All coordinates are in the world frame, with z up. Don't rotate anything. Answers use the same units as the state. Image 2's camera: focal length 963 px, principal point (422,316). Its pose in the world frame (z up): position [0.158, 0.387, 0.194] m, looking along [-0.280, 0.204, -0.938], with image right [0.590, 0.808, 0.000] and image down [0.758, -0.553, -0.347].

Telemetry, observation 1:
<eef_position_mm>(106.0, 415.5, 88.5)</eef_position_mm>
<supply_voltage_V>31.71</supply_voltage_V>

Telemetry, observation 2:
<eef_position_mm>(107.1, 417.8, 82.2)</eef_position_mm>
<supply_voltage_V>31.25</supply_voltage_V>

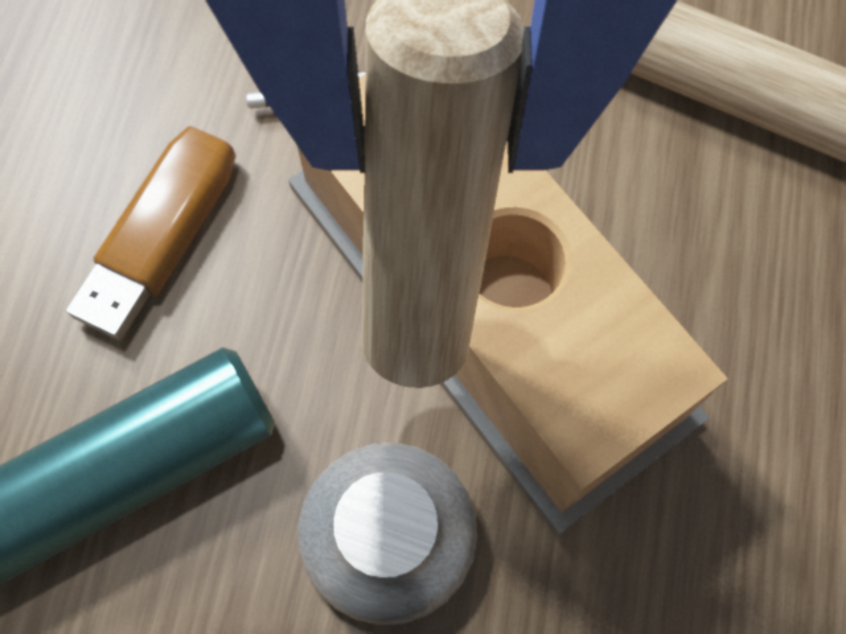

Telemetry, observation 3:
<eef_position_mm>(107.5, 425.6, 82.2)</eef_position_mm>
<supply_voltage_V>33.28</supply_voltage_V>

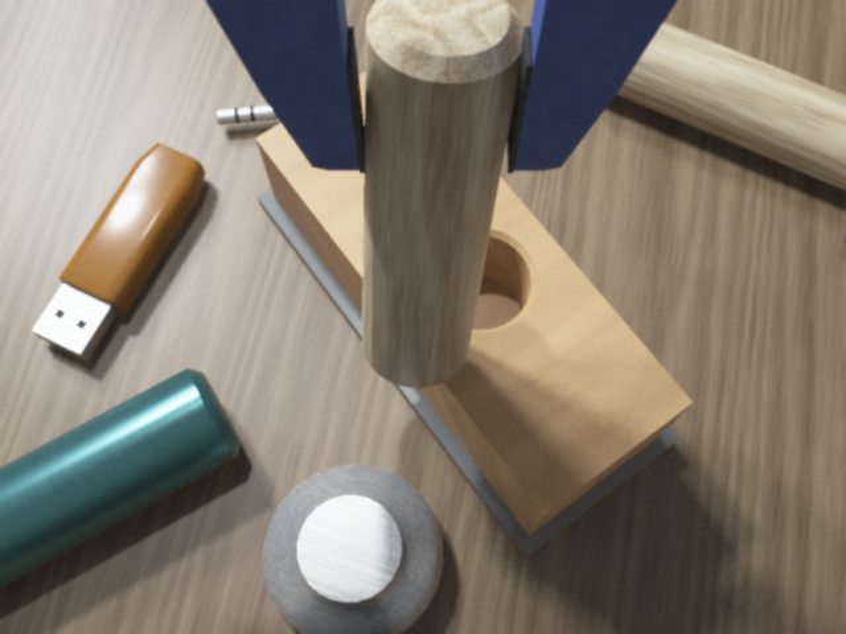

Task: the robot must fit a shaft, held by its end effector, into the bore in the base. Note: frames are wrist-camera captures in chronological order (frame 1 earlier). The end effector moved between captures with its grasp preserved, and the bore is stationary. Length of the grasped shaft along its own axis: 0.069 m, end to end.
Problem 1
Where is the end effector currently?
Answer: (107.5, 425.6, 82.2)
